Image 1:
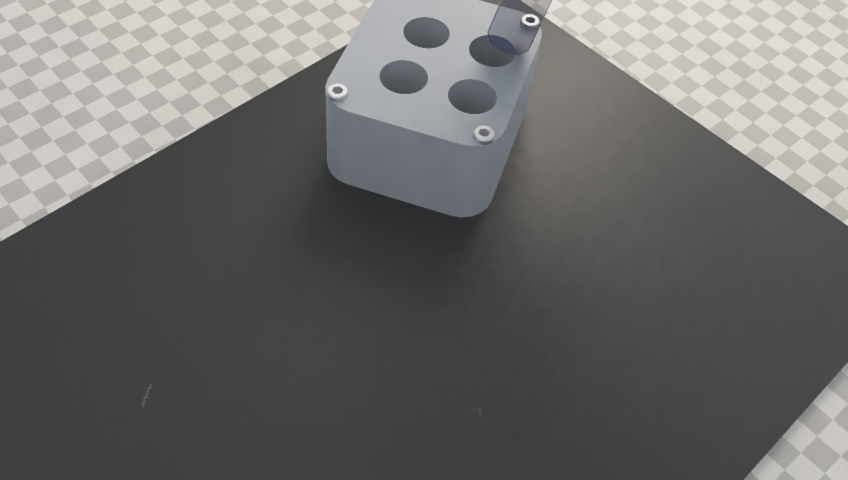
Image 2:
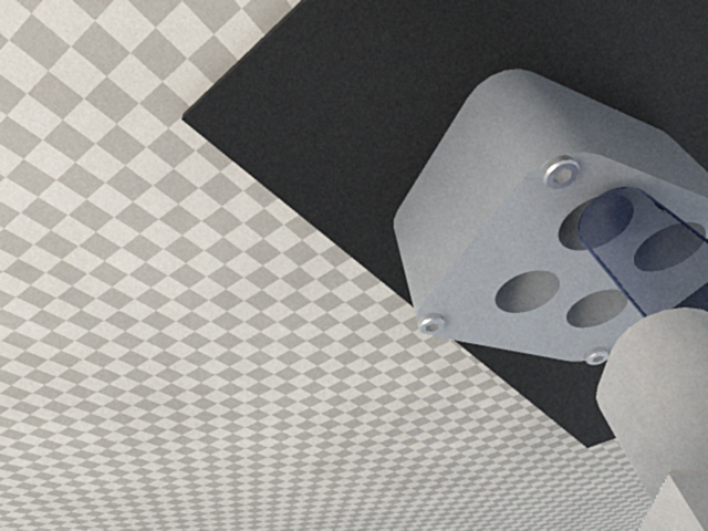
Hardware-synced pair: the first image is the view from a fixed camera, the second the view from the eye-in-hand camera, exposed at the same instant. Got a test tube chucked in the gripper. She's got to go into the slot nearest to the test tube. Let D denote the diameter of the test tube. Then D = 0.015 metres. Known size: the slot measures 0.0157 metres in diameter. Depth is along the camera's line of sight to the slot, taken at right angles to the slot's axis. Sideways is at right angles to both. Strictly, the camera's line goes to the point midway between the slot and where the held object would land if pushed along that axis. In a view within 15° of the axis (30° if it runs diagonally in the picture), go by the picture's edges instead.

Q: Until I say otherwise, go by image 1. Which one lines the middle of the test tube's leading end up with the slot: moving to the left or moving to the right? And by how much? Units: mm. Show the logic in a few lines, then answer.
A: Leading end at (507, 42), slot at (492, 50)
Gap along the axis ≈ 3.9 mm
Pushed straight in, it lands at (505, 51)
Its miss has a component of 13.4 px to the right
Scale that way ≈ 3.01 px/mm
Offset = 13.4 / 3.01 = 4.5 mm
=> 4.5 mm left
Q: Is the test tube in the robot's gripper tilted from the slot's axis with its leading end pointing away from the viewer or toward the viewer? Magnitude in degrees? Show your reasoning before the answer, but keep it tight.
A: Leading end at (507, 42)
10 mm back along its center line: (518, 17)
If it were straight, that would be at (511, 18)
The difference has a component of 3.3 px away from the viewer
At about 2.02 px/mm, that's 3.3 / 2.02 = 1.6 mm
Its back end leans asin(1.6 / 10) = 9° that way, so its leading end points toward the viewer
=> 9 degrees toward
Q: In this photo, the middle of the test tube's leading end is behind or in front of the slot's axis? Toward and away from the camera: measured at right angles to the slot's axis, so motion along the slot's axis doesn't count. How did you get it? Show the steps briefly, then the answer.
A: Image 1: leading end at (507, 42), slot at (492, 50)
Image 2: leading end at (614, 219), slot at (595, 224)
Let g be the gap along the axis, d the offset away from image 1's camera, and s the offset to the right in image 1
s ≈ 4.5 mm
In image 1 it looks 3.4 mm out along the axis: 0.75 g + 0.66 d - 0.01 s = 3.4
In image 2 it looks 1.1 mm out along the axis: 0.78 g - 0.51 d - 0.35 s = 1.1
Solving: g = 3.9 mm, d = 0.8 mm
=> behind
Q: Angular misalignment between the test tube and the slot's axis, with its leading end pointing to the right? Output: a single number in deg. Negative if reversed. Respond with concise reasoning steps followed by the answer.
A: Leading end at (507, 42)
10 mm back along its center line: (518, 17)
If it were straight, that would be at (511, 18)
The difference has a component of 6.7 px to the right
At about 3.11 px/mm, that's 6.7 / 3.11 = 2.2 mm
Its back end leans asin(2.2 / 10) = 13° that way, so its leading end points to the left
=> -13
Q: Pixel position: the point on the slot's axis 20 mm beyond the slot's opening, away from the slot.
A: (500, 2)
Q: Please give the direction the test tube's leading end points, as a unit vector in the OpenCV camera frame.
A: [-0.30, 0.67, 0.68]
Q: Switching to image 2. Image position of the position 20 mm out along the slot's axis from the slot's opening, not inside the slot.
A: (644, 295)
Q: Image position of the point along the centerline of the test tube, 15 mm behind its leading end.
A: (653, 258)
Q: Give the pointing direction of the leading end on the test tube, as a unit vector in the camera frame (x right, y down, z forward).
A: [0.00, -0.52, 0.85]
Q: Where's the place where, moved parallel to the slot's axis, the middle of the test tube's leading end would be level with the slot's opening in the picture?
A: (605, 207)
